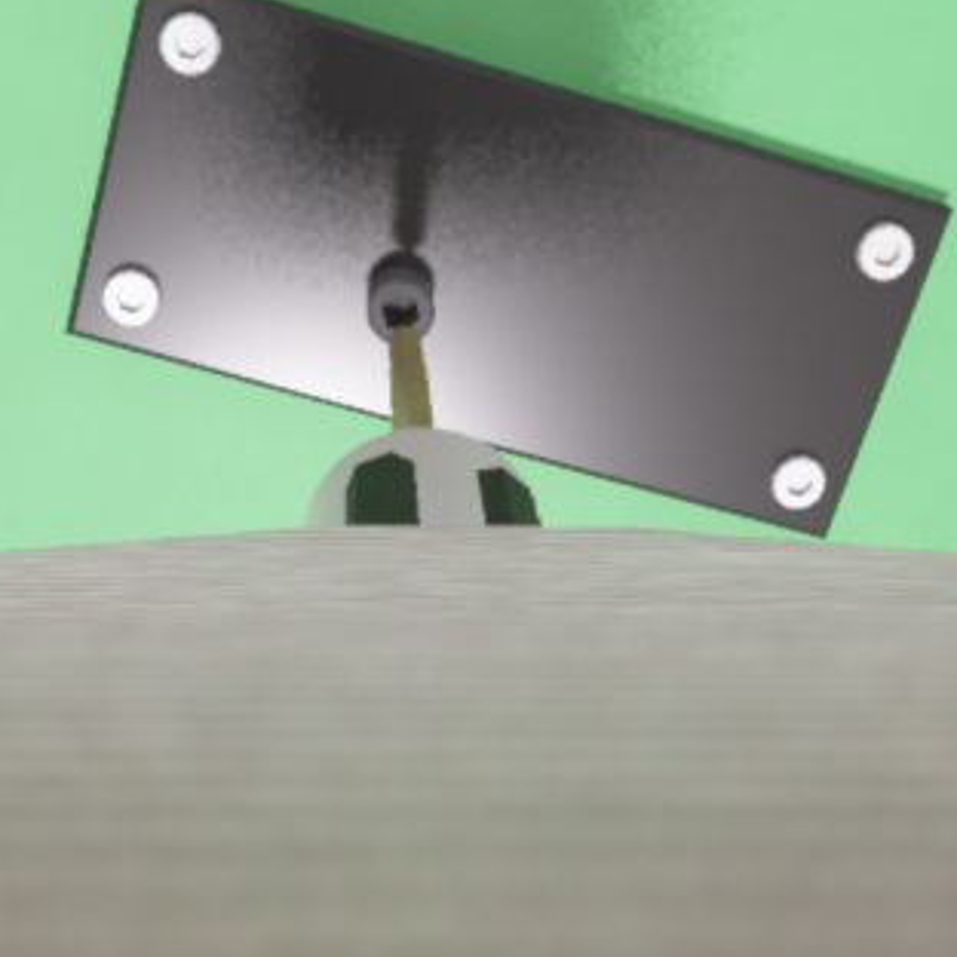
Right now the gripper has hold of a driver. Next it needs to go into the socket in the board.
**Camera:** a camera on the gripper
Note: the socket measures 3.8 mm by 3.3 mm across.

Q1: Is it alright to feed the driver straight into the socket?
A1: Yes. It's lined up and straight, so guide it straight in.
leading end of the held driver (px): (405, 342)
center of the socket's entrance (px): (400, 313)
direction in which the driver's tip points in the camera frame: [-0.05, -0.41, 0.91]
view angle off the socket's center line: 13 degrees
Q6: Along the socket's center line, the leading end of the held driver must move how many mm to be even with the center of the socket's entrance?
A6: Unclear when looking along the axis: about 0 to 15 mm. A look from the side would settle it.
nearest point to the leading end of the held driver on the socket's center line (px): (403, 342)
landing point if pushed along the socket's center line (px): (402, 313)
